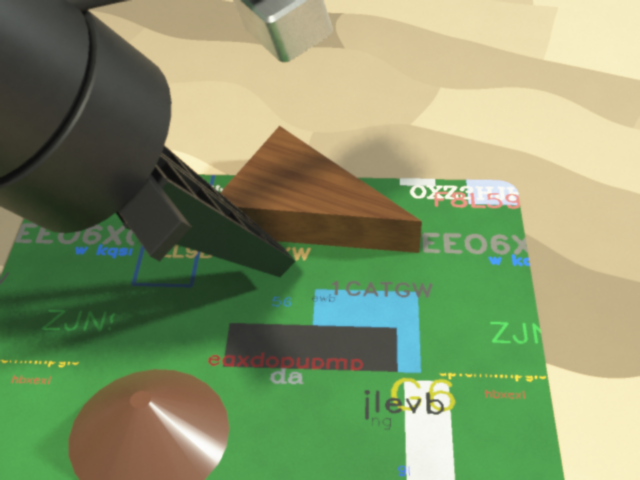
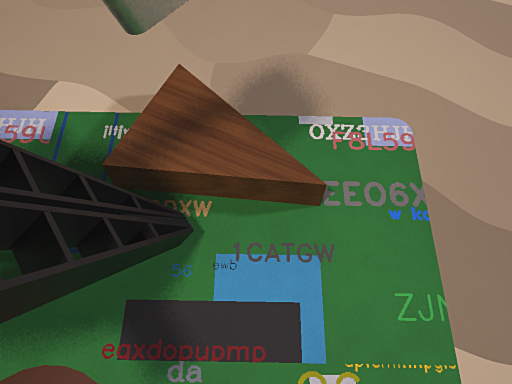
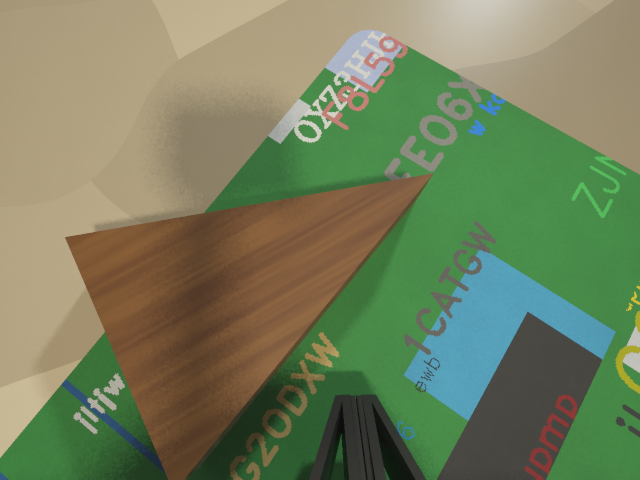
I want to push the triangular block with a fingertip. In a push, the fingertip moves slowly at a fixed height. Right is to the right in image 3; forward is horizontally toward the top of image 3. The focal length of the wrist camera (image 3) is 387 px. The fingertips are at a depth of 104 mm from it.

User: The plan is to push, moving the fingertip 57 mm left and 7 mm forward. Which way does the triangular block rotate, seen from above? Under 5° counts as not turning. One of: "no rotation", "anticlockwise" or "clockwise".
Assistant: clockwise

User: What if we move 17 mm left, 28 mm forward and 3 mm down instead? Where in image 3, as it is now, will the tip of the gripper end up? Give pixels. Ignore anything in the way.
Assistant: (294, 308)

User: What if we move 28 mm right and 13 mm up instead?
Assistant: (476, 418)
